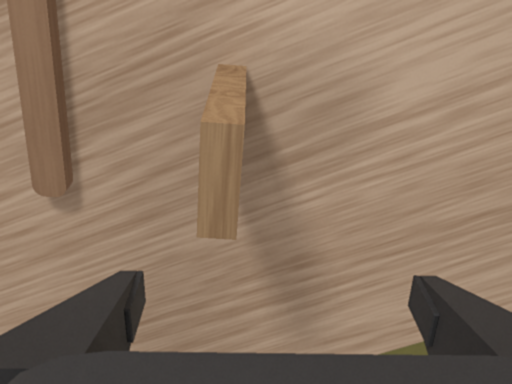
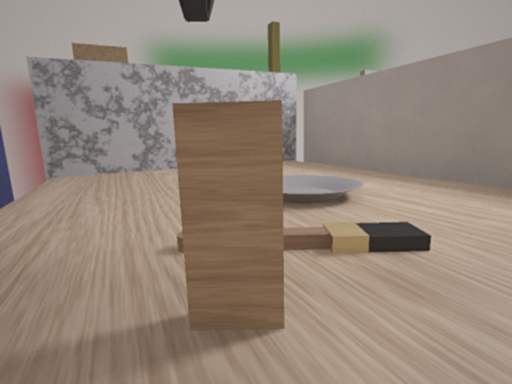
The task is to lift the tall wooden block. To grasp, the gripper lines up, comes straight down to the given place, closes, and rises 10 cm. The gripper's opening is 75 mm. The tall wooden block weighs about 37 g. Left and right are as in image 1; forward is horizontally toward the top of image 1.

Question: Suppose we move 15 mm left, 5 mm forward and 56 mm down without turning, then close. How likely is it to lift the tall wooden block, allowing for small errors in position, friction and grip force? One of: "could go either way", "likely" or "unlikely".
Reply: likely

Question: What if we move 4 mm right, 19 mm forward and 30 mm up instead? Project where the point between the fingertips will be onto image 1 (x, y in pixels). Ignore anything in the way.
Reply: [305, 297]

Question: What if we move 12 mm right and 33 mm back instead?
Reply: [316, 375]

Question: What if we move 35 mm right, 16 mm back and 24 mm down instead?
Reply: [377, 284]

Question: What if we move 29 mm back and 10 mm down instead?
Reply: [274, 342]
